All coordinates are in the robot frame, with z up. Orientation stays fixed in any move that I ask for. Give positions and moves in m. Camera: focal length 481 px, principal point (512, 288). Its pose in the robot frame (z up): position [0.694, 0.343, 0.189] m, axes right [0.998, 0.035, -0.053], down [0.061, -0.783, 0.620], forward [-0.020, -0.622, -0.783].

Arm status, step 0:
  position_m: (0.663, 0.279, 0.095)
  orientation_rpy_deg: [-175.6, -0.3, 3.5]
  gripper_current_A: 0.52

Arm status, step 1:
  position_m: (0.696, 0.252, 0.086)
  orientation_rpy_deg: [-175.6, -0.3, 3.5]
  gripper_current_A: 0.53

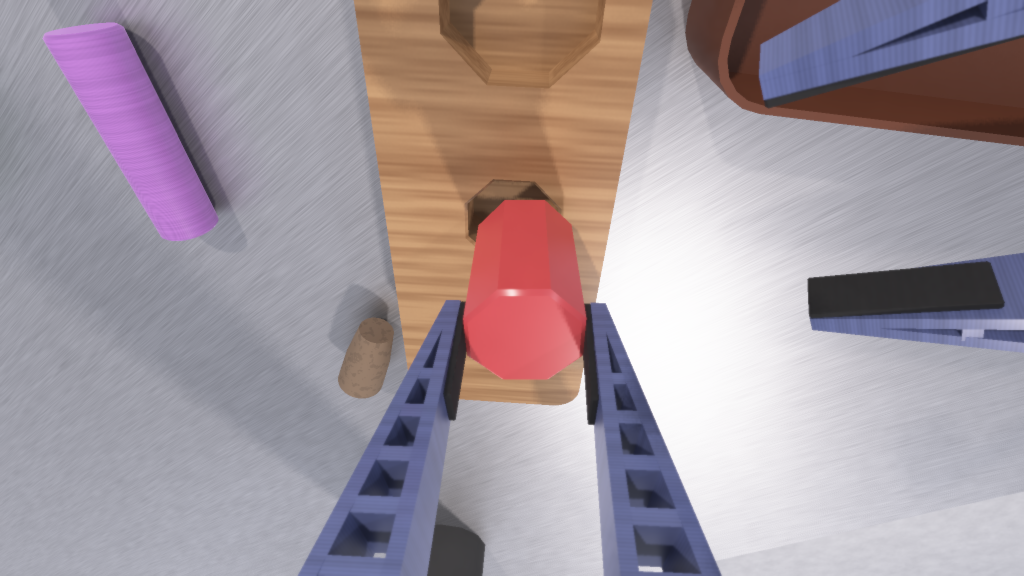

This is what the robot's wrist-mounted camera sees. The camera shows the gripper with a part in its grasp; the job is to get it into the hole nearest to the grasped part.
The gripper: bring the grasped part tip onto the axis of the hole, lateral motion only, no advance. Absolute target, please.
(0.691, 0.254, 0.086)
